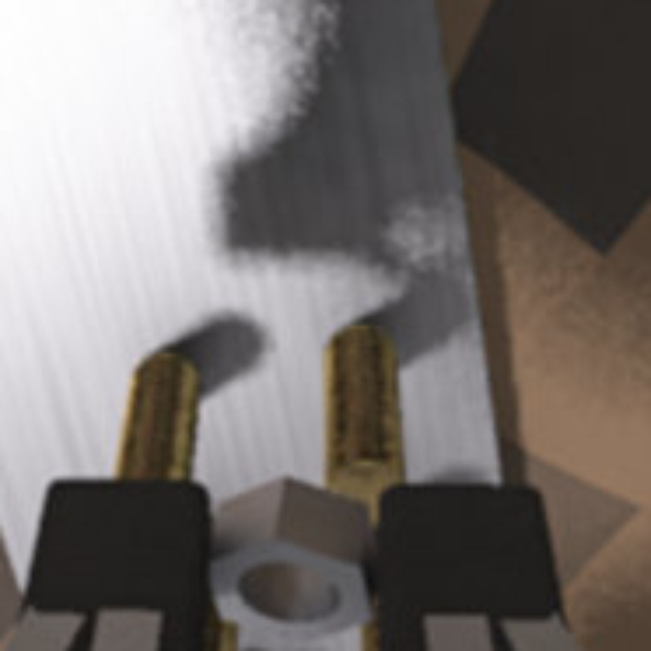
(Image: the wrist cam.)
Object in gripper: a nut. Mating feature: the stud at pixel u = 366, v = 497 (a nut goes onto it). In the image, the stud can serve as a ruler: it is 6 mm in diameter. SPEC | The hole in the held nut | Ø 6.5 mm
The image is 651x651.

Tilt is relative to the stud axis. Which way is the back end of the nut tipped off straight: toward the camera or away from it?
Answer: The back end is tipped away from the camera.
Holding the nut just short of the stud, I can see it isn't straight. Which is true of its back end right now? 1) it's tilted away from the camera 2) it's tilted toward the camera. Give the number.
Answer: 1
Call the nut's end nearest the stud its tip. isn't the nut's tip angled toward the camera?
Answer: yes
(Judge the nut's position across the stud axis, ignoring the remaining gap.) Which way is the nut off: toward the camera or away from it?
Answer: Toward the camera, 5.5 mm.
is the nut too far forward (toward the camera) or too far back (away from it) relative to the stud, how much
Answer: too far forward, 5.5 mm
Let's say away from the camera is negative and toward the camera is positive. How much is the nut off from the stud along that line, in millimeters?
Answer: +5.5 mm
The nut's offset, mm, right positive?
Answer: -4.4 mm
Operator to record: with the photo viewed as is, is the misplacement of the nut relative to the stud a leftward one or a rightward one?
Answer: Leftward
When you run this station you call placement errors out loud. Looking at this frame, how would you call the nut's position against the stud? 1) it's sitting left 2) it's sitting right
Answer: 1
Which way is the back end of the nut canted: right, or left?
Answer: It's canted left.
